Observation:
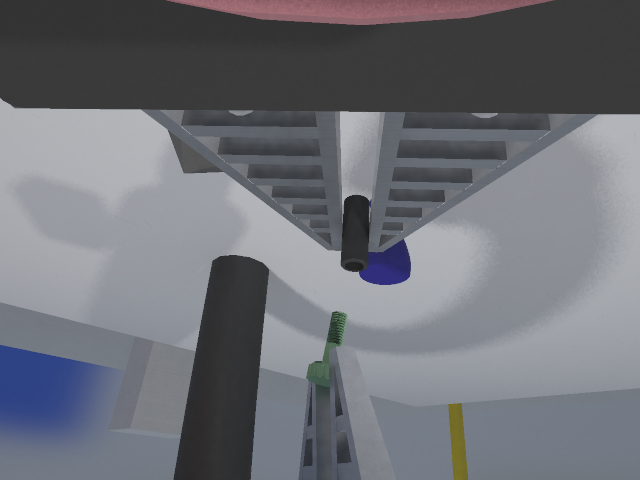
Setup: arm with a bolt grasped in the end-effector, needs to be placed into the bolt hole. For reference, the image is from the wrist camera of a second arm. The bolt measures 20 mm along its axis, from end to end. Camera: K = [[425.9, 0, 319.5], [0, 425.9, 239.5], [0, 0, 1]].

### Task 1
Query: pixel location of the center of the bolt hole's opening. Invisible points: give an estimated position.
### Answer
[354, 266]
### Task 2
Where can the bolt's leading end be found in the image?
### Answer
[339, 314]
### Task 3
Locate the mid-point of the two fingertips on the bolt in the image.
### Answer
[330, 356]
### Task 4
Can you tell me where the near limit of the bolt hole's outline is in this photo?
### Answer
[354, 261]
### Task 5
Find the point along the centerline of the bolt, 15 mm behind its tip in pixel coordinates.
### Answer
[330, 363]
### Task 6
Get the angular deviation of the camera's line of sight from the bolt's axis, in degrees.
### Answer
69
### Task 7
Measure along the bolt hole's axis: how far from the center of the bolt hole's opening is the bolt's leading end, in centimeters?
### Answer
1.34 cm
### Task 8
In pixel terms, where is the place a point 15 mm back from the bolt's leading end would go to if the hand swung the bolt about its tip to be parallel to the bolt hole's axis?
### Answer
[337, 364]
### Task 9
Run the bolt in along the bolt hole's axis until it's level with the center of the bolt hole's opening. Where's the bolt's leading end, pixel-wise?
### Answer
[341, 274]
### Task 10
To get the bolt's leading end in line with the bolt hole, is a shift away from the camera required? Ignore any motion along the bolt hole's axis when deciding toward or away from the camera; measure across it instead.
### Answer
No
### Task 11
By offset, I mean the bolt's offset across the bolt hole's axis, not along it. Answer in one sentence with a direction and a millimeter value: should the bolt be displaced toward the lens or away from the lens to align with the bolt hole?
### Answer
It should be displaced 6.0 mm toward the lens.
